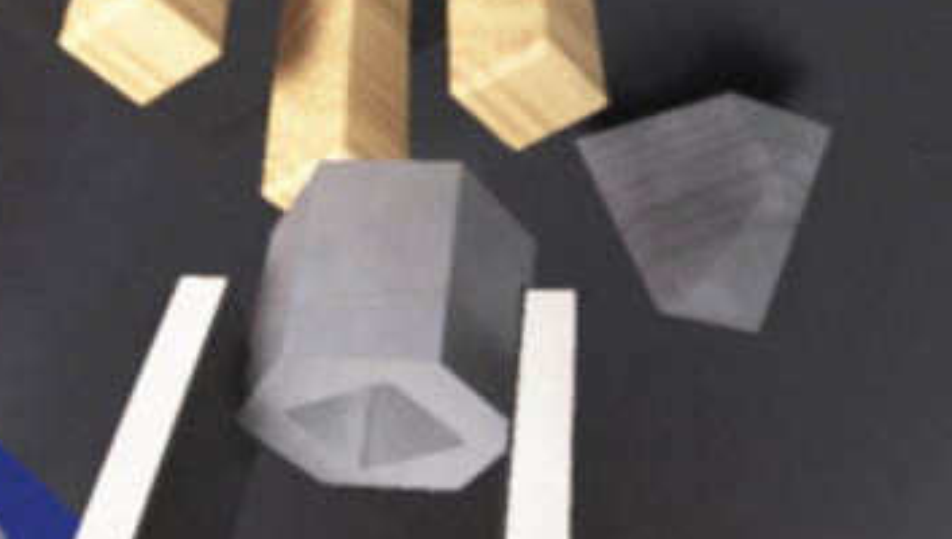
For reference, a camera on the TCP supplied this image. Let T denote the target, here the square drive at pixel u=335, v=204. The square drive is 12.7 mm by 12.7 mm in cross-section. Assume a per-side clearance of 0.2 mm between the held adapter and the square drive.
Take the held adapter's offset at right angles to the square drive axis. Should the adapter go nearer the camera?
No
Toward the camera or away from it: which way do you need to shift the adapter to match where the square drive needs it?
Away
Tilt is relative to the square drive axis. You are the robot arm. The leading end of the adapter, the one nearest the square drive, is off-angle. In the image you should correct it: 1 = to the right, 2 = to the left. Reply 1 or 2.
2
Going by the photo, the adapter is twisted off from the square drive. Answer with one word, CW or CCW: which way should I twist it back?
CCW
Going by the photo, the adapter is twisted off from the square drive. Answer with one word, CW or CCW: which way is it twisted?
CW
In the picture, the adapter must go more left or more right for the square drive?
More left
